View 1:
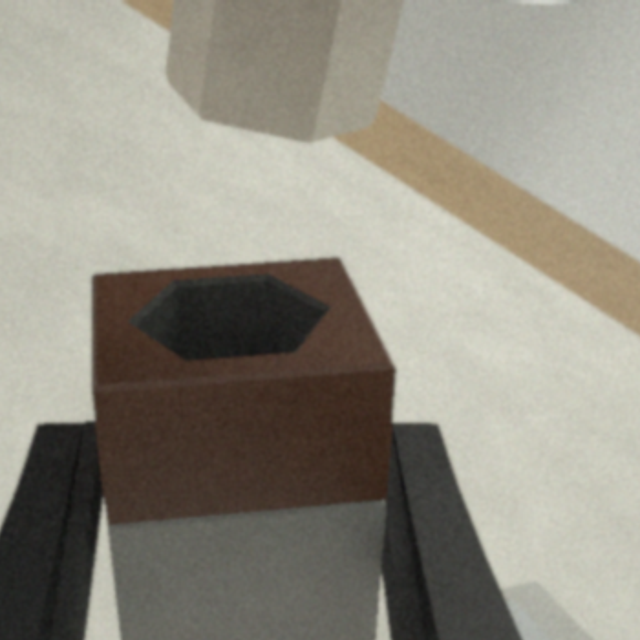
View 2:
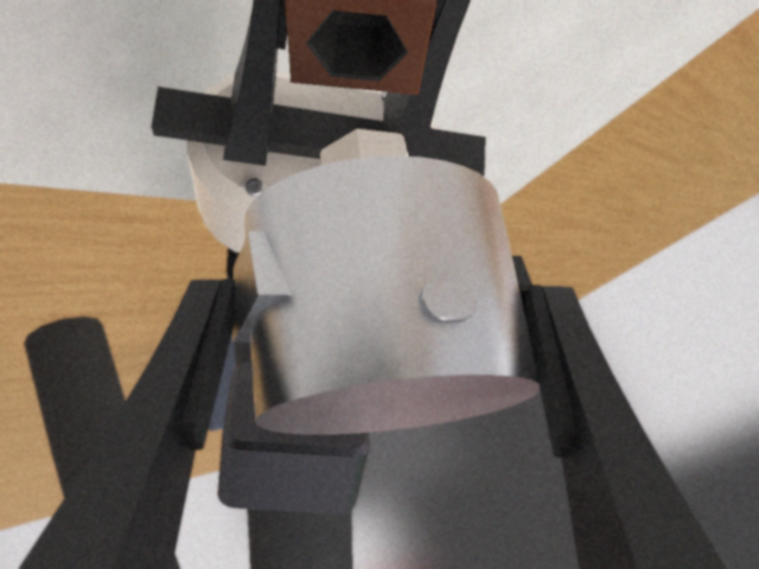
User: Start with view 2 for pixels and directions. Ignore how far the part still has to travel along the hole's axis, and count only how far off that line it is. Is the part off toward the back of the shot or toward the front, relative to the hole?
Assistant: Toward the back

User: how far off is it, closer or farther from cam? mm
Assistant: farther, 4.0 mm

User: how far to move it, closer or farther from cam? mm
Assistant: closer, 4.0 mm

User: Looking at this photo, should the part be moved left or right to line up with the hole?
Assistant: It should be moved left.

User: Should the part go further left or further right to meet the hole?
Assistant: left

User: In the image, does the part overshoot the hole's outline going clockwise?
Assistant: Yes.

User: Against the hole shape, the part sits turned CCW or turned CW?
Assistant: CW

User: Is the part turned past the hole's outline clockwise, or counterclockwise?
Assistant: clockwise

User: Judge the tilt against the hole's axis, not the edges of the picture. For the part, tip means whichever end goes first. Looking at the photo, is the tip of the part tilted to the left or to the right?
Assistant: To the left.

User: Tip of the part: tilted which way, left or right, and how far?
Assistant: 10° to the left

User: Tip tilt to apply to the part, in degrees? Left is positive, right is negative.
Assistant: -10°

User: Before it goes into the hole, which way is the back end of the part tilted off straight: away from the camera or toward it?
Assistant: The back end is tilted 3° away from the camera.

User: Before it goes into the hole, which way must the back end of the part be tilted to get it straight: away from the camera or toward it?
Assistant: The back end must be tilted 3° toward the camera.

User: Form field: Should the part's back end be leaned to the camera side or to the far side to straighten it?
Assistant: The back end should be leaned 3° to the camera side.
